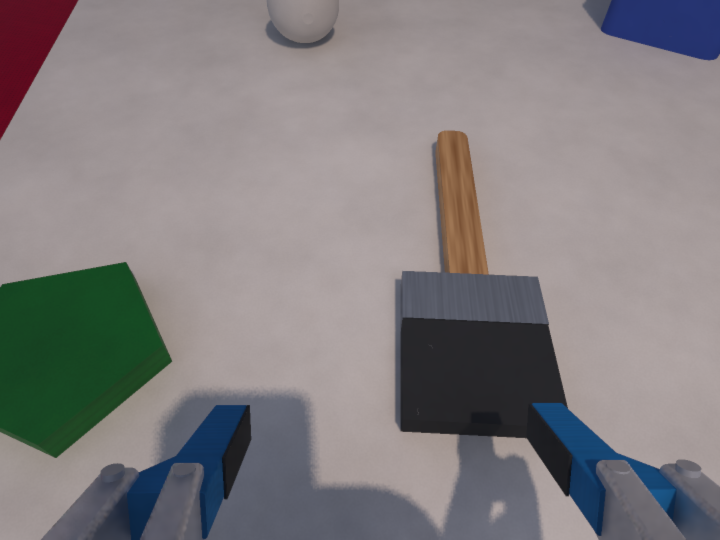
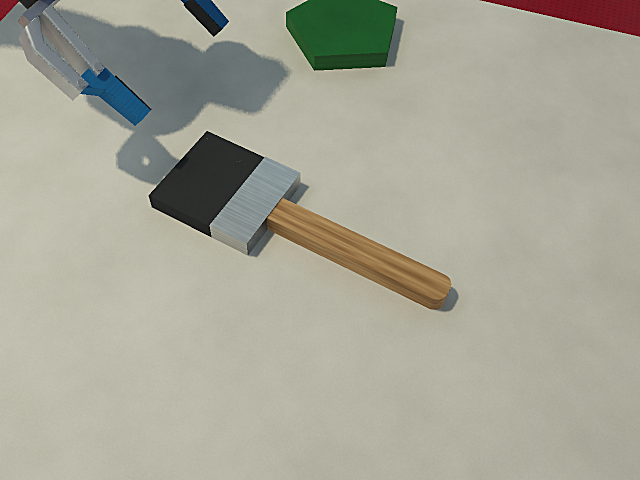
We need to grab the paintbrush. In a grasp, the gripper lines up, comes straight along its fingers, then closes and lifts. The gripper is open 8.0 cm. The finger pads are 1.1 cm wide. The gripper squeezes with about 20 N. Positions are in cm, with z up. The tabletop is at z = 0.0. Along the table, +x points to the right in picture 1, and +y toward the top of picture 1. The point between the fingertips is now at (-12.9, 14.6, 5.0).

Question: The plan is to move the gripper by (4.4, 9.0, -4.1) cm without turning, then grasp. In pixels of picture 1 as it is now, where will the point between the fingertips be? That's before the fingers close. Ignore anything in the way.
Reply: (470, 271)

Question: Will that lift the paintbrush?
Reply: Yes.
